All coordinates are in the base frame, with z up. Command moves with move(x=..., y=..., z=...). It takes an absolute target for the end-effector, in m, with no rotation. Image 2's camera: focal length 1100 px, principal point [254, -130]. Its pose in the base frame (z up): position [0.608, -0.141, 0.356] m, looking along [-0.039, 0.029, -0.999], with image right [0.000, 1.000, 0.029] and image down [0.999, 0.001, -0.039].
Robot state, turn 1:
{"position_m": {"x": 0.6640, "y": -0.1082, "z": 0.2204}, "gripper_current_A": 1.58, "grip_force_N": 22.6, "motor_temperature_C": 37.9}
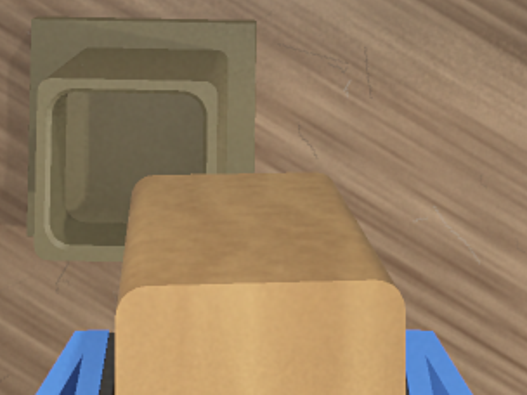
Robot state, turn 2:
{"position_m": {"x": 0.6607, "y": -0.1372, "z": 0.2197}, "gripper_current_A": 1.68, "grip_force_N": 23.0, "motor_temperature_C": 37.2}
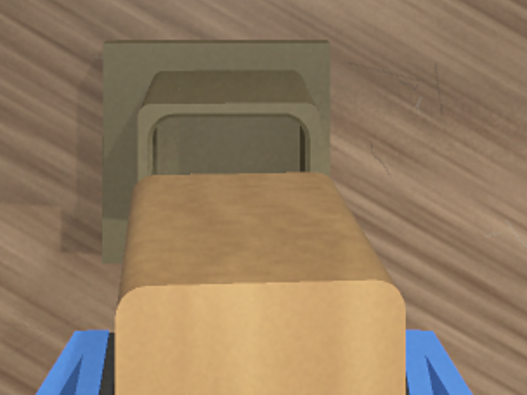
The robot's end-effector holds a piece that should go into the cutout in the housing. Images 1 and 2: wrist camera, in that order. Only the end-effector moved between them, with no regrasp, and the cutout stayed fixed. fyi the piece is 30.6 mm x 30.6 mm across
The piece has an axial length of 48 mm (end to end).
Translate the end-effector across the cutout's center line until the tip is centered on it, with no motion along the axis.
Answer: move(x=0.6696, y=-0.1376, z=0.2197)
